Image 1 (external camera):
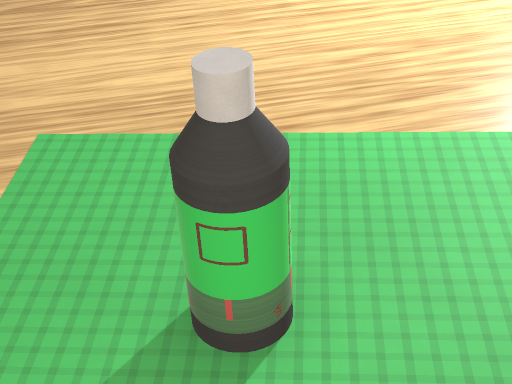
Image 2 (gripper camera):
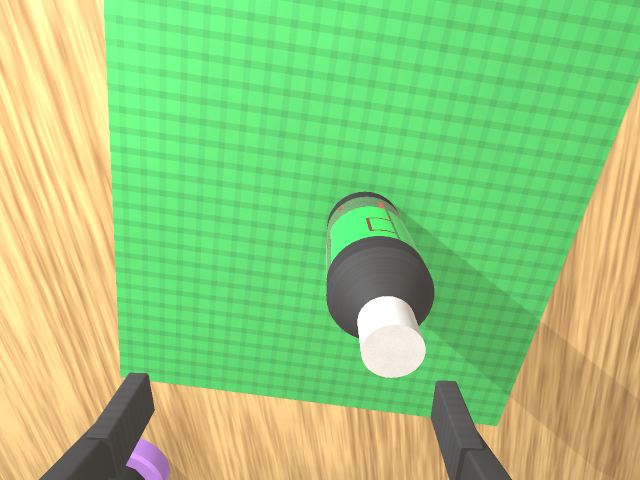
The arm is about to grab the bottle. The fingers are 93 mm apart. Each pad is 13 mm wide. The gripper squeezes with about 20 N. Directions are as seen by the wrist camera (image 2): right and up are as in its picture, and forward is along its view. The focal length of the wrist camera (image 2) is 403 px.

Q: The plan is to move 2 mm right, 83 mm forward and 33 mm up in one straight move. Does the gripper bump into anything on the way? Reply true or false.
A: true
